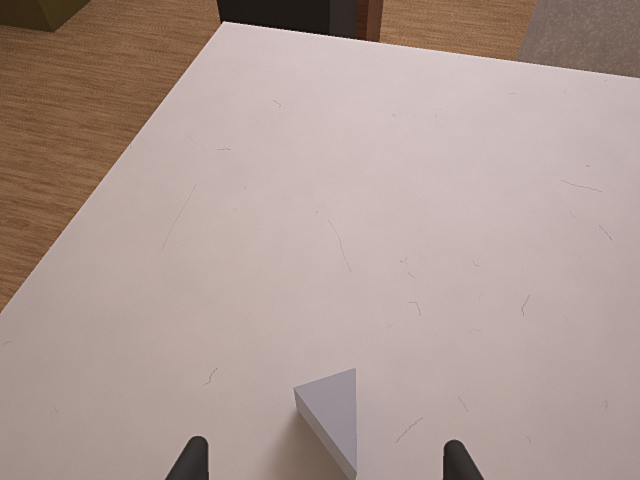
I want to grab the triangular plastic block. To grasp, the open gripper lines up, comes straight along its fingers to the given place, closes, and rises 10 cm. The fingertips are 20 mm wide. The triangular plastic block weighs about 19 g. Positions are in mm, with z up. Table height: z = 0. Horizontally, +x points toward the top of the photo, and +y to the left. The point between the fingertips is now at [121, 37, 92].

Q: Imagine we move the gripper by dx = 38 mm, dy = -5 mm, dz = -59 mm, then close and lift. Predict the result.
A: It slips out of the fingers as they lift.
